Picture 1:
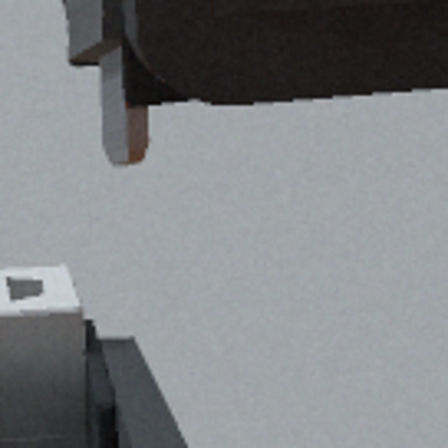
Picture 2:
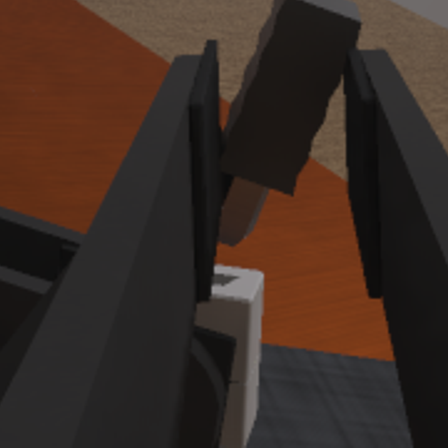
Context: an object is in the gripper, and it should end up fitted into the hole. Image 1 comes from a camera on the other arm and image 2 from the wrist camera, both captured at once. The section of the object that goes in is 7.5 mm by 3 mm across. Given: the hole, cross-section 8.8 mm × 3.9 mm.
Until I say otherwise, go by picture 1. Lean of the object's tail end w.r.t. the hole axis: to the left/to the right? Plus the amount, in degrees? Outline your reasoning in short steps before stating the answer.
Tip at (129, 163)
10 mm back along its center line: (124, 71)
If it were straight, that would be at (125, 71)
The difference has a component of 0.3 px to the right
At about 9.39 px/mm, that's 0.3 / 9.39 = 0.0 mm
Its tail end leans asin(0.0 / 10) = 0° that way
Answer: 0 deg

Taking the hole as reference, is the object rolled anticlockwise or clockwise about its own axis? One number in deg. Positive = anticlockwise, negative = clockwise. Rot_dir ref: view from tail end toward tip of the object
14

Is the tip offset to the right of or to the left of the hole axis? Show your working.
Tip at (129, 163), hole at (26, 288)
Gap along the axis ≈ 11.7 mm
Pushed straight in, it lands at (132, 269)
Its miss has a component of 107.1 px to the right
Scale that way ≈ 9.41 px/mm
Offset = 107.1 / 9.41 = 11.4 mm
Answer: Right

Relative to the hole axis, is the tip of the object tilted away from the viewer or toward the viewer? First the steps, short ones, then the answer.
If it were straight, the object would be seen about 78° from end-on
It's seen about 97° from end-on
Its tail end leans 97 - 78 = 19° away from the viewer, so its tip points toward the viewer
Answer: Toward

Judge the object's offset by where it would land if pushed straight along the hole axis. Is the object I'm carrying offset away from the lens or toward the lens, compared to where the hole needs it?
It's offset away from the lens.

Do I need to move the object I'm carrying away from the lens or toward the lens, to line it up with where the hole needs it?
I need to move it toward the lens.
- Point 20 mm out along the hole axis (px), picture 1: (17, 100)
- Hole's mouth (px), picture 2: (210, 278)
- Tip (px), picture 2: (223, 240)
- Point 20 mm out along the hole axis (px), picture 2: (216, 154)
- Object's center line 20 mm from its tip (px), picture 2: (273, 119)
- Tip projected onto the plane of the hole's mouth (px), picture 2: (220, 317)
